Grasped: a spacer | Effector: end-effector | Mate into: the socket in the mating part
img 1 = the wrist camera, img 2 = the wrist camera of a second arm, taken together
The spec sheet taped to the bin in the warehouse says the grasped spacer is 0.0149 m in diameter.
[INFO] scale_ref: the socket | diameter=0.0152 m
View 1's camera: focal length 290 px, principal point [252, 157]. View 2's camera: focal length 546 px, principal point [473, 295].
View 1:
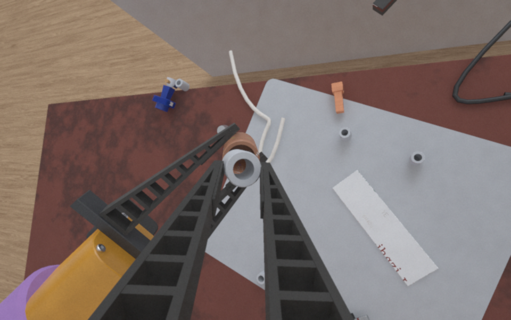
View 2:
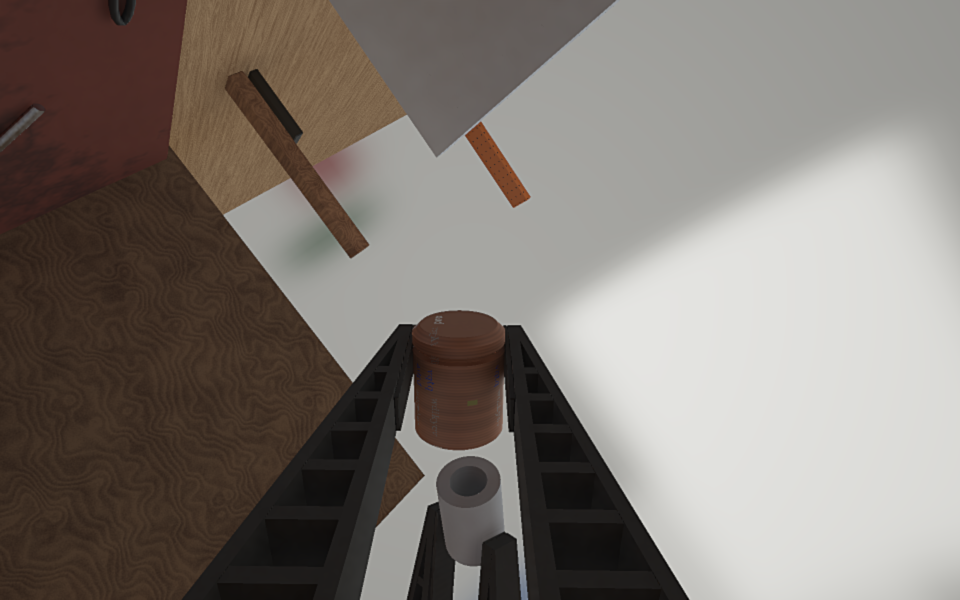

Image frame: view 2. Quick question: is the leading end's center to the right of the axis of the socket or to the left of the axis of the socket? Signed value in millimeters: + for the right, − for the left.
2.1
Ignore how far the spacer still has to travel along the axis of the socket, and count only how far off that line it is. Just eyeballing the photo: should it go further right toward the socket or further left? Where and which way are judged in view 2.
It should go further left.
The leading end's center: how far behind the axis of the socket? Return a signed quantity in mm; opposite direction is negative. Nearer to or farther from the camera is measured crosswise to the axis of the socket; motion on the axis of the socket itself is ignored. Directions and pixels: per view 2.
-1.3
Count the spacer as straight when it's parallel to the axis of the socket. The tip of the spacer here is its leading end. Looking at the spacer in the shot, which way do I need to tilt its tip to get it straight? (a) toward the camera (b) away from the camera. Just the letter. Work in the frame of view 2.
b
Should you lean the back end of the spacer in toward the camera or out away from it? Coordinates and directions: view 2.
toward
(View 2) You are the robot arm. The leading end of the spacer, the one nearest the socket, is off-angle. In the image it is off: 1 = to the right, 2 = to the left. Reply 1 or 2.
2
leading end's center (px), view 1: [237, 164]
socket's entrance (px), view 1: [241, 158]
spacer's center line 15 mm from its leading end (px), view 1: [241, 167]
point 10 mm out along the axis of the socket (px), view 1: [241, 164]
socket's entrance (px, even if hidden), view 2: [458, 426]
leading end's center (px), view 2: [468, 480]
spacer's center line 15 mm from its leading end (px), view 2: [473, 523]
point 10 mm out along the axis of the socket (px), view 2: [459, 464]
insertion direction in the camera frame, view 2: [0.01, -0.95, -0.30]
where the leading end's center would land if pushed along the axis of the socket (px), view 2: [468, 429]
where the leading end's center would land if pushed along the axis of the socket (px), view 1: [236, 157]
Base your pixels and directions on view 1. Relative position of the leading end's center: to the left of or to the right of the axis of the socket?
left
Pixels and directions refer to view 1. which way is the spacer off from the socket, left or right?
left
